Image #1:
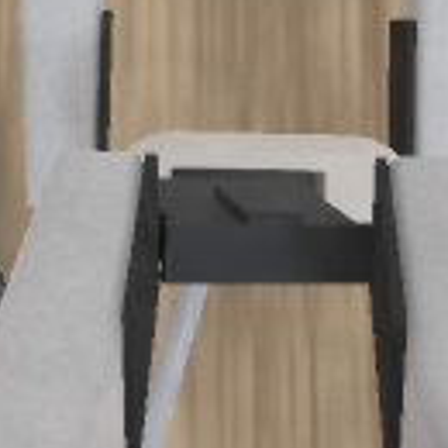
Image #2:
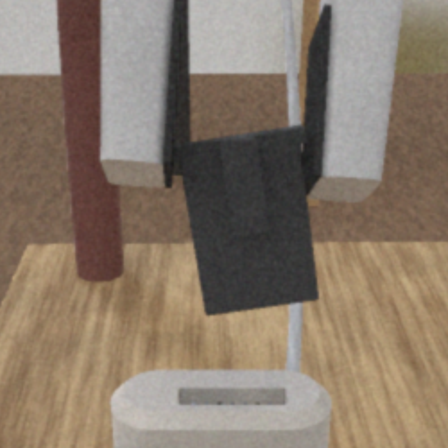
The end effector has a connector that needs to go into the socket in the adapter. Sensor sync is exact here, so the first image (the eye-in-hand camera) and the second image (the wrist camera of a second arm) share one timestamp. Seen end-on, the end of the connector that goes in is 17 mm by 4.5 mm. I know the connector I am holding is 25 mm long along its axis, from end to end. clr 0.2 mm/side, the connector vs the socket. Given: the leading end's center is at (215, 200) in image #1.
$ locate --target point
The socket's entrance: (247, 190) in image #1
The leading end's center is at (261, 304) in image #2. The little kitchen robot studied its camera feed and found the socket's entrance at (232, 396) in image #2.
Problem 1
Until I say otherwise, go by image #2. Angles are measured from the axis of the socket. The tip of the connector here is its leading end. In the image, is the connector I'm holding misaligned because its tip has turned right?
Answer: Yes
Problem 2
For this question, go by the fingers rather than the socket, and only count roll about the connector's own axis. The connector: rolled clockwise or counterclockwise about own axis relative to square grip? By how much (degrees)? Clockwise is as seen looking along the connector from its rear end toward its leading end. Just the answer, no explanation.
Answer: 2° clockwise
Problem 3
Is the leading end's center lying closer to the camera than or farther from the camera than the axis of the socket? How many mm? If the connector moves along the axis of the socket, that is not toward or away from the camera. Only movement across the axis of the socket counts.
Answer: 1.3 mm farther
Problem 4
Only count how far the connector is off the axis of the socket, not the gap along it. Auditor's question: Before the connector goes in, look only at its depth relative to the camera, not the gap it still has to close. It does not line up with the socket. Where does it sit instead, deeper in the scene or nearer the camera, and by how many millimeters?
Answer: Deeper in the scene, 1.3 mm
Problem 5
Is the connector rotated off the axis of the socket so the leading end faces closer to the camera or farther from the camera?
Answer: closer
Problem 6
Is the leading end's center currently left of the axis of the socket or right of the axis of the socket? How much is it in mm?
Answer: 4.3 mm right
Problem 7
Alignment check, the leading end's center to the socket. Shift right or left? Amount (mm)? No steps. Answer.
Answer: 4.3 mm left
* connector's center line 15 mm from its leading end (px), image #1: (247, 231)
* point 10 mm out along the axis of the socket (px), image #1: (254, 190)
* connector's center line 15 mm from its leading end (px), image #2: (247, 205)
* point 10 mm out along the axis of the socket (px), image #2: (232, 341)
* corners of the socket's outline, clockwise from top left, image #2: (178, 387), (285, 387), (288, 404), (176, 404)
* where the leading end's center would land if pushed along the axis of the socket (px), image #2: (259, 392)
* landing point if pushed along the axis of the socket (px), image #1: (208, 199)
